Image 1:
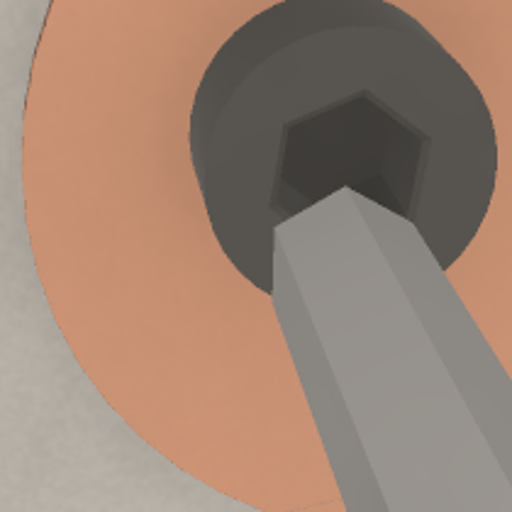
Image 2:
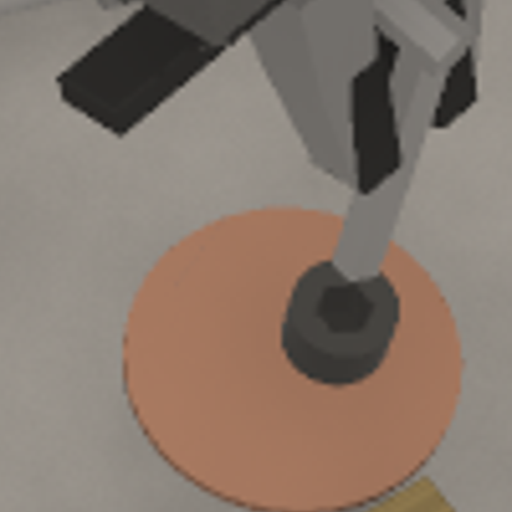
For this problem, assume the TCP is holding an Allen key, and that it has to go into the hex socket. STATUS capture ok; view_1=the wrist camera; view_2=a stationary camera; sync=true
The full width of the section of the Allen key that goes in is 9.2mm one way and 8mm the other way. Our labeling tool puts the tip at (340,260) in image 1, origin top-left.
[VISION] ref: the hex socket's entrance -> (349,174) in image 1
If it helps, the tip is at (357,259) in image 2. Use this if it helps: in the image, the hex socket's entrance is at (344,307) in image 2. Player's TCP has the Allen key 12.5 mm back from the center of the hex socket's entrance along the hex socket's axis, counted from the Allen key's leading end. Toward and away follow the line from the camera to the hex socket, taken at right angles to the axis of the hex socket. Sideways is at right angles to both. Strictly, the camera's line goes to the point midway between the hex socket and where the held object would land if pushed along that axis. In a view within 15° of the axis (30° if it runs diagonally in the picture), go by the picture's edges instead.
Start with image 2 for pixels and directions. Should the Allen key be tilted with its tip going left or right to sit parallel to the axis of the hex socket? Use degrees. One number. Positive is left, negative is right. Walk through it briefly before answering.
Tip at (357,259)
50 mm back along its center line: (404,118)
If it were straight, that would be at (404,118)
The difference has a component of 0.0 px left
At about 6.47 px/mm, that's 0.0 / 6.47 = 0.0 mm
Its back end leans asin(0.0 / 50) = 0° that way
Answer: 0

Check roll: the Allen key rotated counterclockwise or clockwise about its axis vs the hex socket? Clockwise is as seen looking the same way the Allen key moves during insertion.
counterclockwise

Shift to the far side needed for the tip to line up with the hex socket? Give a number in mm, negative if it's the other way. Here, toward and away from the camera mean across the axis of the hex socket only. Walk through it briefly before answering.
Image 2: tip at (357,259), hex socket at (344,307)
Image 1: tip at (340,260), hex socket at (349,174)
Let g be the gap along the axis, d the offset away from image 2's camera, and s the offset to the right in image 2
s ≈ -0.5 mm
In image 2 it looks 8.2 mm out along the axis: 0.45 g + 0.89 d = 8.2
In image 1 it looks -2.9 mm across the axis (right is positive): -1.0 d + 0.05 s = -2.9
Solving: g = 12.5 mm, d = 2.9 mm
Answer: -2.9

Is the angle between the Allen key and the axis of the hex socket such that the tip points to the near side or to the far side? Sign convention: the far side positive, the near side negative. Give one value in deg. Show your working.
If it were straight, the Allen key would be seen about 28° from end-on
It's seen about 28° from end-on
Its back end leans 28 - 28 = 0°
Answer: 0
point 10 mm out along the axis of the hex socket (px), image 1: (374,217)
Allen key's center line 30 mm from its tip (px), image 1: (435,458)
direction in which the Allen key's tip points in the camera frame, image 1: [0.04, -0.44, 0.90]
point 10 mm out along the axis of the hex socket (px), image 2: (353,281)
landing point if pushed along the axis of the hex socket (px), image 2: (346,292)
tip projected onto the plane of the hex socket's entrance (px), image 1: (312,202)
